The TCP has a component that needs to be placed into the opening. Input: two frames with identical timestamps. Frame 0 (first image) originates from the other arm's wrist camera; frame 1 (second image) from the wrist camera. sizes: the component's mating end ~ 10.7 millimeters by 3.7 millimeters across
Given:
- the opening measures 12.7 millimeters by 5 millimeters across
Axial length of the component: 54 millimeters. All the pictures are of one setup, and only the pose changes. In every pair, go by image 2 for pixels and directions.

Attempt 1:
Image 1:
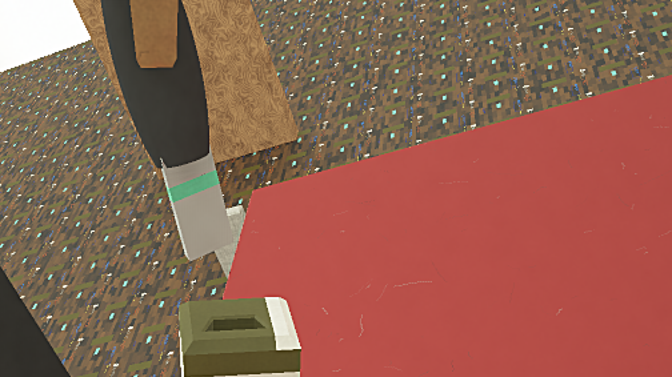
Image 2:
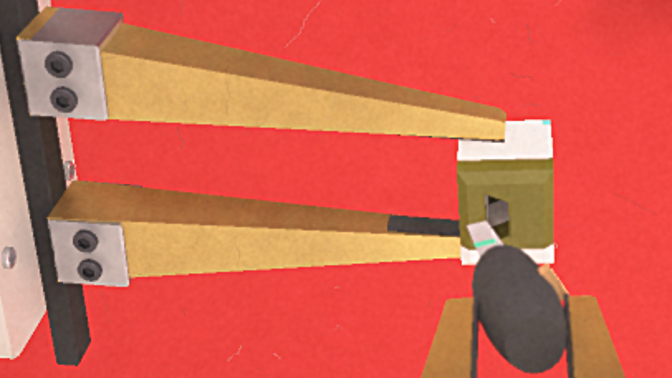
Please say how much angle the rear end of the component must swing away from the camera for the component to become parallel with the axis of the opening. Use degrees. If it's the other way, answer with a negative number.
13
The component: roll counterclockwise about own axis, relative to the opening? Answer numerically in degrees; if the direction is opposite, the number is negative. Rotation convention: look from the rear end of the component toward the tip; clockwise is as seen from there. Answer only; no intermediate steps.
31
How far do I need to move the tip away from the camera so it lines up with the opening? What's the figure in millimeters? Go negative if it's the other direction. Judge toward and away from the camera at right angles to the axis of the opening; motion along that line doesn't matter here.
5.4
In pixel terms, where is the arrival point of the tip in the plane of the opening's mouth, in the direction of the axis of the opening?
[489, 198]
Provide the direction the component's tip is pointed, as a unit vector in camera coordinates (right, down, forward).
[-0.13, -0.37, 0.92]

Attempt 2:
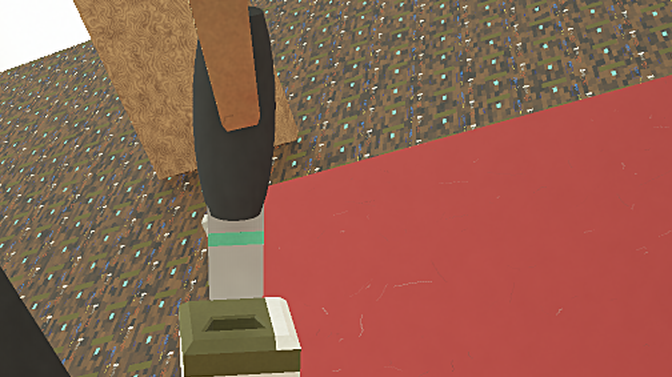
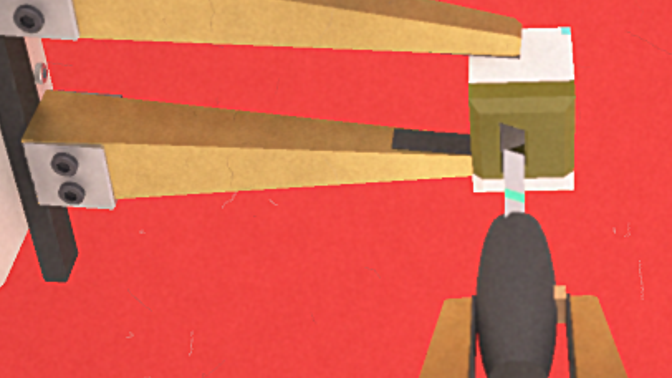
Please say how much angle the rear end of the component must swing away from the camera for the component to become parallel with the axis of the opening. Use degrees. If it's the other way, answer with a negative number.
0
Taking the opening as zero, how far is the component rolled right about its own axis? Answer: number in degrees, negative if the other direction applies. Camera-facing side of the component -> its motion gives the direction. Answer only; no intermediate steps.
0
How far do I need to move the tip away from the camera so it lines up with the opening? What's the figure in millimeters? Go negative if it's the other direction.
-0.1
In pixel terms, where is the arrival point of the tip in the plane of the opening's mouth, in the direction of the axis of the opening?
[513, 150]
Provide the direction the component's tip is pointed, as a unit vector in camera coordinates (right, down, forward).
[0.01, -0.72, 0.69]

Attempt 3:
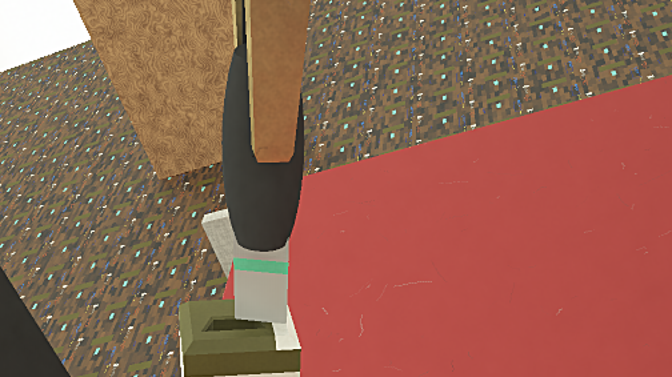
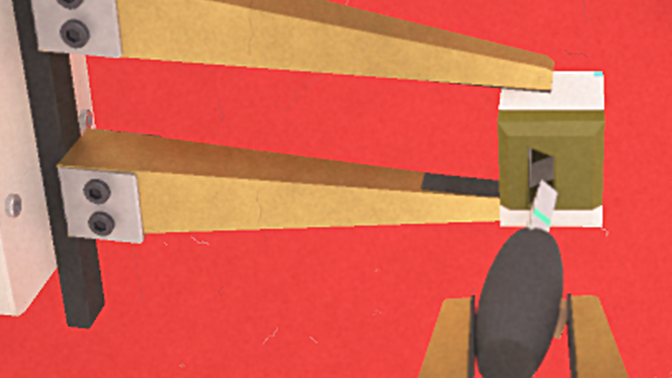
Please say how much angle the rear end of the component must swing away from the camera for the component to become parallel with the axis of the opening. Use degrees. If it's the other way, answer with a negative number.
1
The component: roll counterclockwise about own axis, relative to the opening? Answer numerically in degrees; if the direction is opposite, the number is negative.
-17
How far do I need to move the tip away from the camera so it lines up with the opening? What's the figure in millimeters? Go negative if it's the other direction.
-5.6
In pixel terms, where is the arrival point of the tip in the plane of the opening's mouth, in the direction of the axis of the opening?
[543, 202]
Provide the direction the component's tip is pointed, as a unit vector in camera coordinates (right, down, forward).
[0.15, -0.56, 0.82]
